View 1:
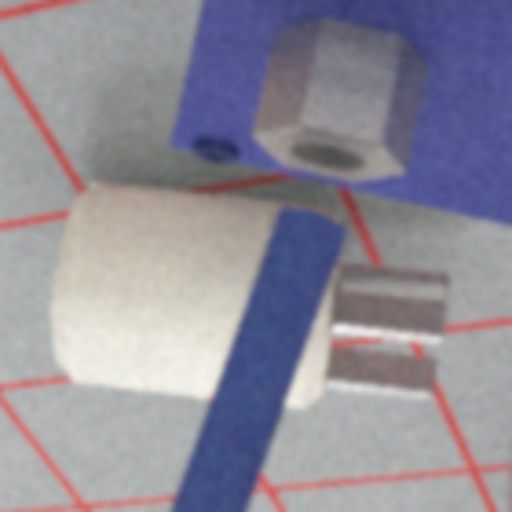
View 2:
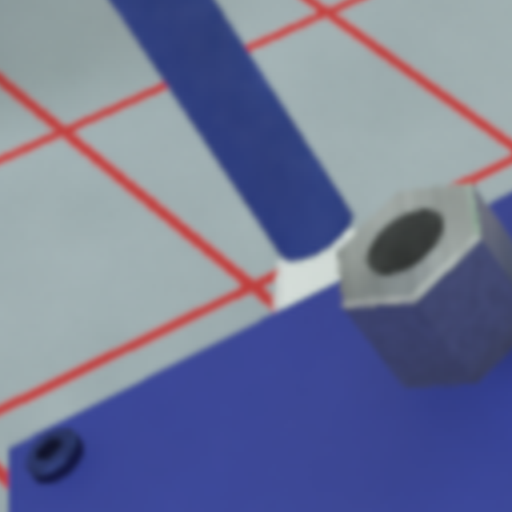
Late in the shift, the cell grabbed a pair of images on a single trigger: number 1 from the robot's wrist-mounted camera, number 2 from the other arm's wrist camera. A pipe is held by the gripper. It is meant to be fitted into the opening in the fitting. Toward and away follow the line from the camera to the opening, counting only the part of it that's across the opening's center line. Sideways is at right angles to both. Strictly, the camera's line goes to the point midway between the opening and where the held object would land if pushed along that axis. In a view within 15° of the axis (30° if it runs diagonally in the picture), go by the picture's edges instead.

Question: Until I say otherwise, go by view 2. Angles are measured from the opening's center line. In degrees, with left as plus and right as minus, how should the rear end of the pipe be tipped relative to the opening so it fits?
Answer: +3°
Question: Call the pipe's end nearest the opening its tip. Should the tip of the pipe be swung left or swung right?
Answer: It should be swung right.
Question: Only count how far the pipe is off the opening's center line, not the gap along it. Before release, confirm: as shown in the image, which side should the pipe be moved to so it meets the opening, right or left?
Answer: Right
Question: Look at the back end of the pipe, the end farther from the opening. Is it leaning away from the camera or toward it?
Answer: Away
